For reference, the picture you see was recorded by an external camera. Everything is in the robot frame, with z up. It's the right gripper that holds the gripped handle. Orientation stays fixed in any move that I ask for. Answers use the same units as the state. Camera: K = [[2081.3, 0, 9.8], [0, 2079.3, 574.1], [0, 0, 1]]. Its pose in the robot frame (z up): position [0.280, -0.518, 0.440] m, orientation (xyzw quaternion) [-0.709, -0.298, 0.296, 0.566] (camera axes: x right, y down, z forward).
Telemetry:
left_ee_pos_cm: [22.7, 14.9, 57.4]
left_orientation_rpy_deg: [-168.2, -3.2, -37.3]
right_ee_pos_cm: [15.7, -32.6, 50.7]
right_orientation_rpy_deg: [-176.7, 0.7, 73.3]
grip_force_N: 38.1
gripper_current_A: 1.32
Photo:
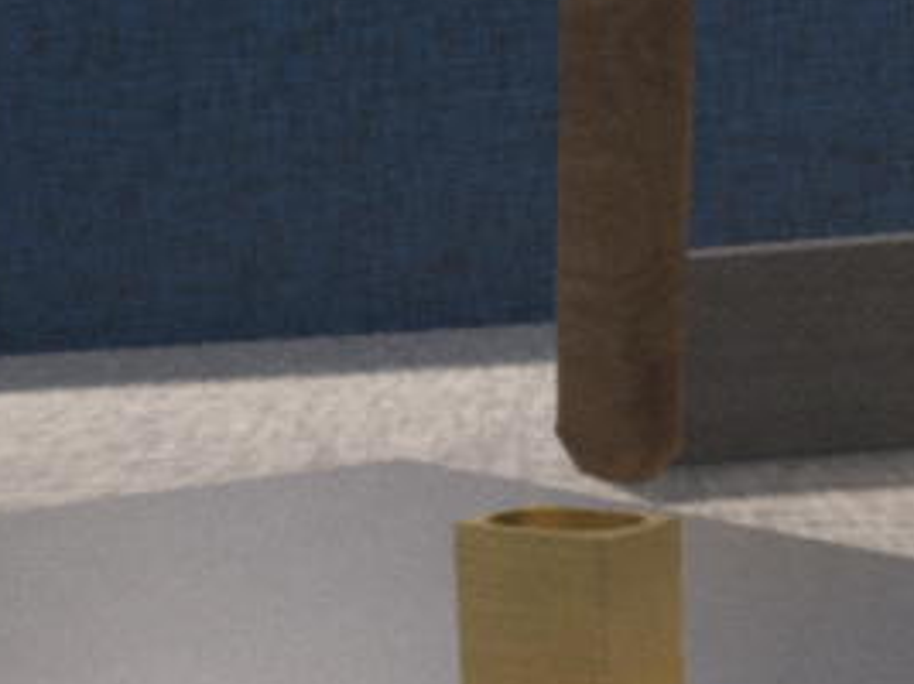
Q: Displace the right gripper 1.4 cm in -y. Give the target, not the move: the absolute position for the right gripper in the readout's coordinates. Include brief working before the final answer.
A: Now at [15.7, -32.6, 50.7]
Move by [0.0, -1.4, 0.0]
x: 15.7 + 0.0 = 15.7
y: -32.6 - 1.4 = -34.0
z: 50.7 + 0.0 = 50.7
So: [15.7, -34.0, 50.7]
